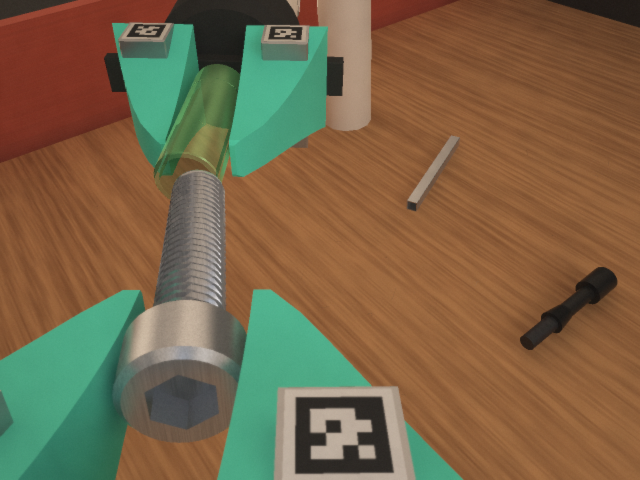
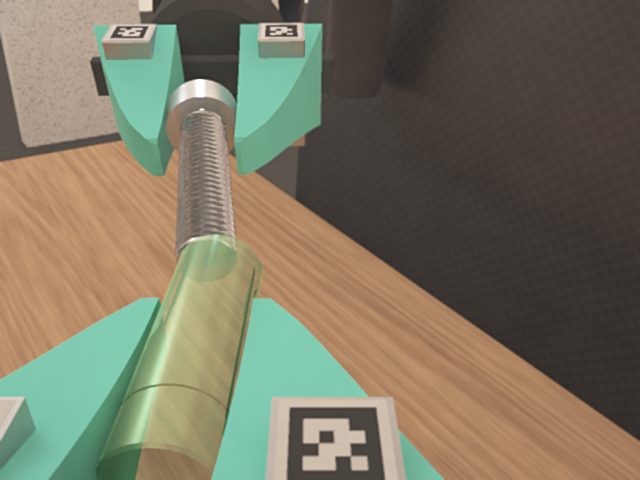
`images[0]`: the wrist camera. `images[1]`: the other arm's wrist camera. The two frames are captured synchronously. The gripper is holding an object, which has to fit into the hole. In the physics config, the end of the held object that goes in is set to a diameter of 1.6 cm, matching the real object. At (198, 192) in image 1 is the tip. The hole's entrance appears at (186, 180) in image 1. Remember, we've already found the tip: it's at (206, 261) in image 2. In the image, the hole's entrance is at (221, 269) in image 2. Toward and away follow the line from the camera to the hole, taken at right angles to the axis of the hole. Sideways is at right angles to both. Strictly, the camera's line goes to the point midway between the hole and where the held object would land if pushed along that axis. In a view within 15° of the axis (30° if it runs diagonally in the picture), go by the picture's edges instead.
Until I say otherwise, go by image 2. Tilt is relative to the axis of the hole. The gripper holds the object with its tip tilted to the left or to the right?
The tip is tilted to the right.

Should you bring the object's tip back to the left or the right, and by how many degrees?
The left, 13°

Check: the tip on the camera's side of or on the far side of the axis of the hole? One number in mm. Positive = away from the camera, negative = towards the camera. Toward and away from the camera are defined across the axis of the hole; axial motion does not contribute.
2.2

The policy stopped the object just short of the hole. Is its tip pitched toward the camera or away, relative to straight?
Its tip is pitched away from the camera.

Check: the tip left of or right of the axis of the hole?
left

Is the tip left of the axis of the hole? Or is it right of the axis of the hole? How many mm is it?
left, 3.9 mm
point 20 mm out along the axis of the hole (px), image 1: (171, 222)
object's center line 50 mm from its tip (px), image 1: (190, 295)
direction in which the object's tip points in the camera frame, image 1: [-0.13, -0.53, 0.84]
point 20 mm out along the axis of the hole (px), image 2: (232, 228)
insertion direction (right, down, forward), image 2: [-0.02, 0.52, -0.86]
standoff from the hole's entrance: 4.5 mm
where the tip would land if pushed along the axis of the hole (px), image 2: (203, 271)
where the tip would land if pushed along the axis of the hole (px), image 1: (201, 183)
